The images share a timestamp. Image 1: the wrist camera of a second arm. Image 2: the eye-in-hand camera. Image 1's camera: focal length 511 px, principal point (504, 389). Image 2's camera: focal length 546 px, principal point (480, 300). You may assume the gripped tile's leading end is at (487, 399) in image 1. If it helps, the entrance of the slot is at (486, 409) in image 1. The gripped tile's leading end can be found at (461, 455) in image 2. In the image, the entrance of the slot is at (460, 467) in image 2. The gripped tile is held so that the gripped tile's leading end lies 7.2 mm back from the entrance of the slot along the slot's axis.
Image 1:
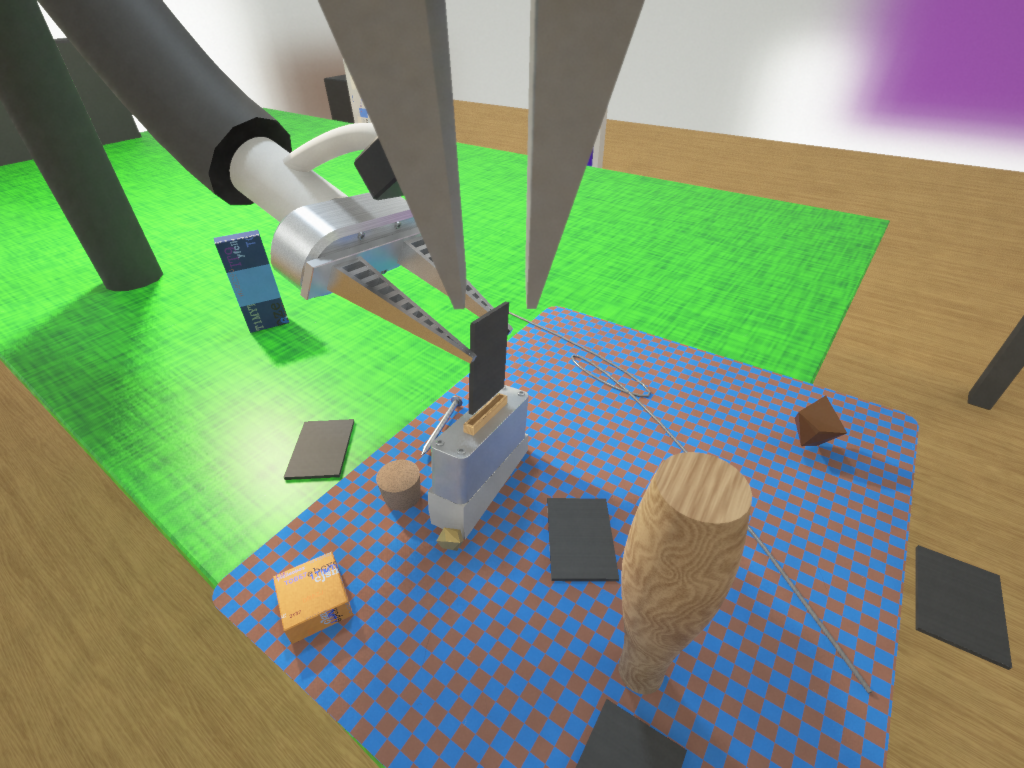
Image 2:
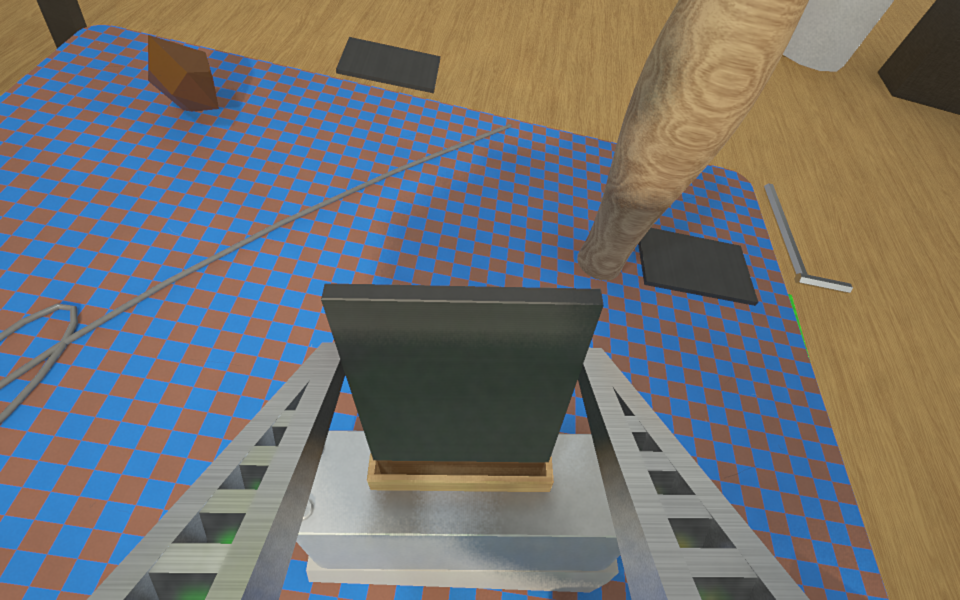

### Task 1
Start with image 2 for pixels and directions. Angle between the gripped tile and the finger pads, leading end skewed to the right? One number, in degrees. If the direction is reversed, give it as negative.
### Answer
0
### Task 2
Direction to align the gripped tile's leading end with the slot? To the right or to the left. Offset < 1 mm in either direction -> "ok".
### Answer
ok
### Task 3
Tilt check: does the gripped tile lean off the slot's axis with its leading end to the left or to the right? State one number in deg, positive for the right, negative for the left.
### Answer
0
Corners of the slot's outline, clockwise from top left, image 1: (467, 423), (499, 394), (504, 395), (472, 425)
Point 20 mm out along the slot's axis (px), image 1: (487, 382)
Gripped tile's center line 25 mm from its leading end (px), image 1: (488, 366)
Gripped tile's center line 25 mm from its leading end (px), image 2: (462, 407)
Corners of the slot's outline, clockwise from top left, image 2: (376, 458), (545, 460), (546, 476), (374, 474)
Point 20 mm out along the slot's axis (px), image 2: (461, 433)
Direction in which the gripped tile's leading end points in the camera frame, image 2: [-0.03, 0.61, 0.79]
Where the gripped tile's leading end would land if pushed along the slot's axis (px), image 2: (461, 466)
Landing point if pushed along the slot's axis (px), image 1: (486, 409)
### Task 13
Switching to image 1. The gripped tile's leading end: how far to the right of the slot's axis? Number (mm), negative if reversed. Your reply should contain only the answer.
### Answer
0
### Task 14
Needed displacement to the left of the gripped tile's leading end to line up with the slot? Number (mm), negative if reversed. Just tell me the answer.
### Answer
0
